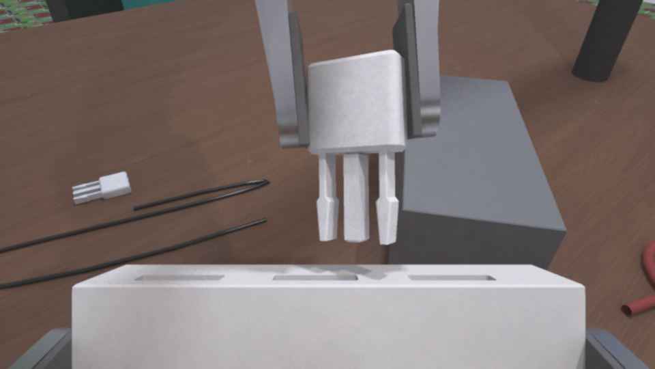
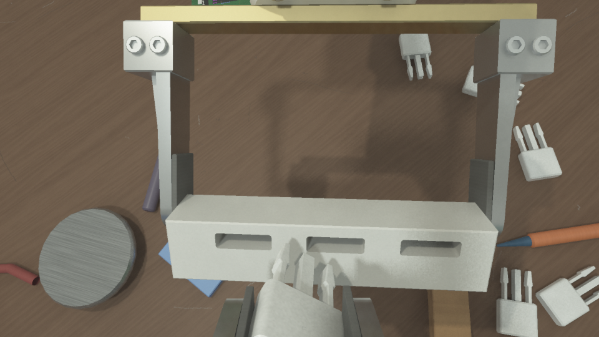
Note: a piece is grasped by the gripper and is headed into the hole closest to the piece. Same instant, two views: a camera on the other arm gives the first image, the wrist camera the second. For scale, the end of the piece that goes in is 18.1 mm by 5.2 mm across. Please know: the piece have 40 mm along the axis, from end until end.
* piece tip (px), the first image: (357, 241)
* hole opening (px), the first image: (315, 277)
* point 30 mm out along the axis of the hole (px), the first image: (315, 140)
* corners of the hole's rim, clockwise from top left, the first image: (275, 274), (357, 274), (358, 280), (271, 280)
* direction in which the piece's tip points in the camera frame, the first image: [0.01, 1.00, -0.01]
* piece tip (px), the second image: (305, 260)
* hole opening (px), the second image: (335, 245)
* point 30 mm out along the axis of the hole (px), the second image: (336, 310)
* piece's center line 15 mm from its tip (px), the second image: (302, 292)
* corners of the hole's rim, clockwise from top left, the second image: (306, 236), (365, 238), (364, 254), (306, 251)
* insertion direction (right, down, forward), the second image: [0.07, -0.34, 0.94]
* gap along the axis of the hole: 0.008 m
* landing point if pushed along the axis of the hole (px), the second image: (306, 246)
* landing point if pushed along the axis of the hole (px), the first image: (357, 276)
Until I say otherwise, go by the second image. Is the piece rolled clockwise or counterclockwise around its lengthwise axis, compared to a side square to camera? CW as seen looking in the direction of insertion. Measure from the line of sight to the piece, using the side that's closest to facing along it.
clockwise
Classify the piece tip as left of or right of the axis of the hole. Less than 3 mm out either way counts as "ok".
left
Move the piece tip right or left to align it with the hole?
right
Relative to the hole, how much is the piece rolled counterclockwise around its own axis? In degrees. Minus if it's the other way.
-28
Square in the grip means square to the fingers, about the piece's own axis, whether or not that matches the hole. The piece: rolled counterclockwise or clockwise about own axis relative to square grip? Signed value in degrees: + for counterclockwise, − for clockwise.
-28
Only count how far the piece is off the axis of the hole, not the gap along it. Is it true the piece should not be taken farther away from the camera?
Yes
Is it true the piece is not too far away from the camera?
No
